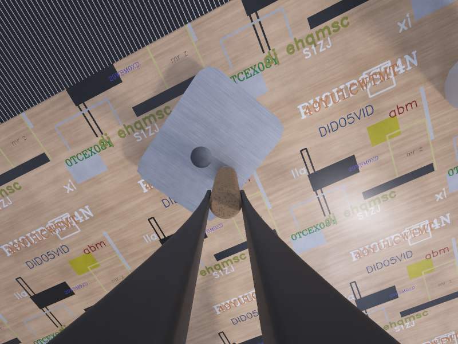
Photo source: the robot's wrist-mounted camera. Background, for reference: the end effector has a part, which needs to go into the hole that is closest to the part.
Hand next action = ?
Shift the part 0.9 mm right. Then guide it straight in.
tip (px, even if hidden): (226, 176)
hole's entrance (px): (227, 176)
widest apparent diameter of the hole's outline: 21 px
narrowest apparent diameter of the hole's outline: 20 px
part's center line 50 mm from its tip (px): (225, 191)
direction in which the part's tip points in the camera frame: [0.00, -0.23, 0.97]
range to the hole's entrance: 20.7 cm
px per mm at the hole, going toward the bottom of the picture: 0.9

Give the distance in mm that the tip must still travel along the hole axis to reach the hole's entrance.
Can't tell exactly from nearly end-on: about 0 to 13 mm. A side view would settle it.
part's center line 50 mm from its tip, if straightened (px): (226, 191)
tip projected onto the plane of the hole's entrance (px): (226, 176)
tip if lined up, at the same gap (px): (227, 176)
